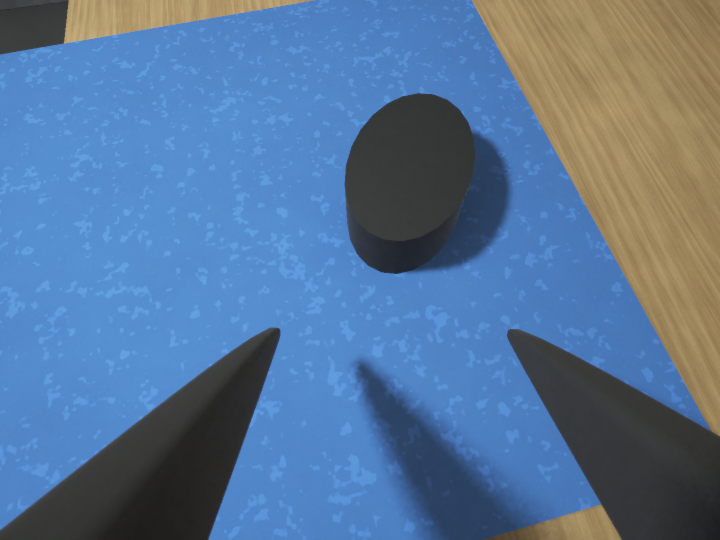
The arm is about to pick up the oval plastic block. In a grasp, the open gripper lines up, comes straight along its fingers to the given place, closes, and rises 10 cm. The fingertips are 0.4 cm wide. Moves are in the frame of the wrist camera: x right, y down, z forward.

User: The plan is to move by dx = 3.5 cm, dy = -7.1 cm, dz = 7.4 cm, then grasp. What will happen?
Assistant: A finger hits the oval plastic block on the way in.

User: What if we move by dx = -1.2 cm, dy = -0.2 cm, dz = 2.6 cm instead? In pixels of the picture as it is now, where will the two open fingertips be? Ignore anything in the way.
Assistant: (262, 318) and (457, 319)

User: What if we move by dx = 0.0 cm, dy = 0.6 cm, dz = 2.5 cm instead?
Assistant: (290, 338) and (487, 340)

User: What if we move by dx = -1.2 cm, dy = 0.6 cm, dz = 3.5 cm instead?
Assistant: (267, 335) and (454, 337)

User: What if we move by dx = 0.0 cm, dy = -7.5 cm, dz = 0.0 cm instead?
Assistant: (280, 122) and (507, 122)
